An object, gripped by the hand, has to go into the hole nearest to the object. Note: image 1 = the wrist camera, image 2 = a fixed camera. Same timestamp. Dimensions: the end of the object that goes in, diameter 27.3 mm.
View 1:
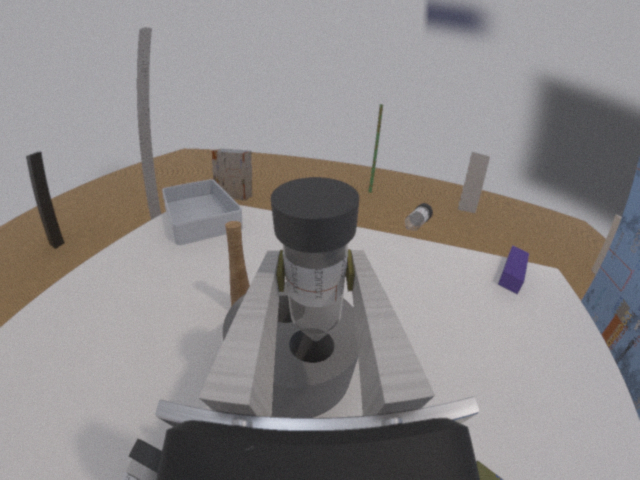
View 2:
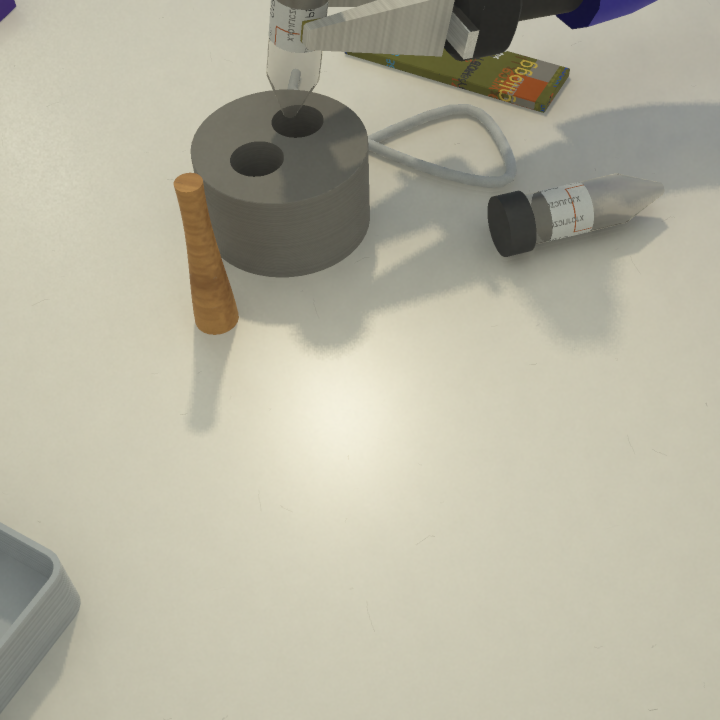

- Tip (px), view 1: (316, 336)
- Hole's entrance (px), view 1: (311, 344)
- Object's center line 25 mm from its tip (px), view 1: (315, 312)
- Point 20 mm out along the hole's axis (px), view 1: (313, 323)
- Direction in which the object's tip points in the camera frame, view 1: [0.00, 0.81, 0.59]
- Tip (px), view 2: (289, 113)
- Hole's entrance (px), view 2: (297, 121)
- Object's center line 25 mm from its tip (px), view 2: (293, 73)
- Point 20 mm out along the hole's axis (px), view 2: (294, 89)
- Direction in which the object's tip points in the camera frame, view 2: [-0.13, 0.62, 0.78]
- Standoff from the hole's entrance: 4.3 mm
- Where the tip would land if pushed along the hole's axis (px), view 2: (290, 120)
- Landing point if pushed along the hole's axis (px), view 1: (315, 340)
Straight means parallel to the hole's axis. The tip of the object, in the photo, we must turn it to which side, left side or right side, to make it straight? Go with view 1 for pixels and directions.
left
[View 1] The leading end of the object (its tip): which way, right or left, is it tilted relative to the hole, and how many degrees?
Right, 3°
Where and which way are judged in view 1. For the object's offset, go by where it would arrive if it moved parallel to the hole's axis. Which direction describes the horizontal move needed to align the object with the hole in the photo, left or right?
Left
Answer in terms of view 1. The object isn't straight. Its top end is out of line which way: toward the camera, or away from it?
toward
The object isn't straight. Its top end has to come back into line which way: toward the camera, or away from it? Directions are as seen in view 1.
away
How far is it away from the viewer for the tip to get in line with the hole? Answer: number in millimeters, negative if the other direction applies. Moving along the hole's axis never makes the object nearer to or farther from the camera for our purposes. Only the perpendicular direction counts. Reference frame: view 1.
-3.4
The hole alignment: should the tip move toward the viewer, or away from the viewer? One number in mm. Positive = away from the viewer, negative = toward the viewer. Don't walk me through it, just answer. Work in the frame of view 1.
-3.4
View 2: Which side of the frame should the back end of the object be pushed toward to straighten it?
Left
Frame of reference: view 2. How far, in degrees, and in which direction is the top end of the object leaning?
9° to the right
